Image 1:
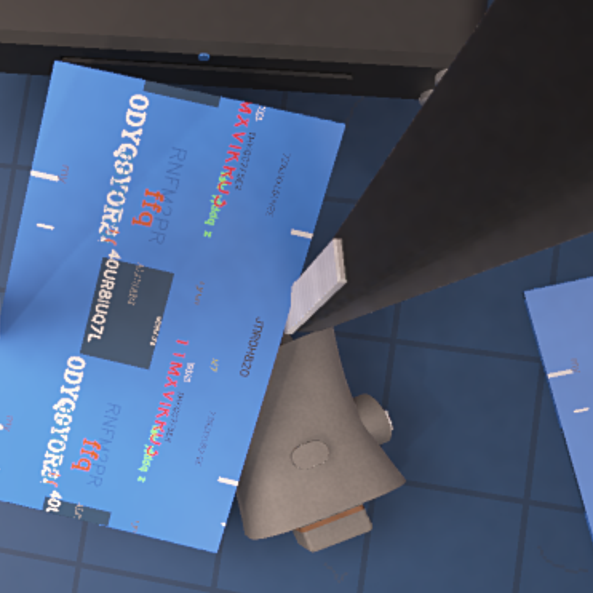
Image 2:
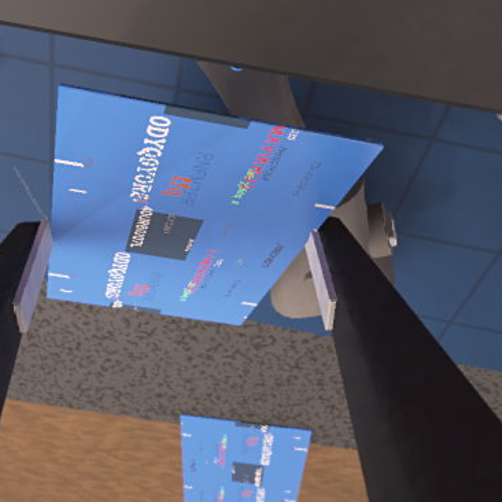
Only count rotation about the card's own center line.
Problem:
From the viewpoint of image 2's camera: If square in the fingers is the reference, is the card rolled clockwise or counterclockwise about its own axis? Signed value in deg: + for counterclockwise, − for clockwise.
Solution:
-4.0
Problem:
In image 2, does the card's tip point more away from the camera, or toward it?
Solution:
Toward
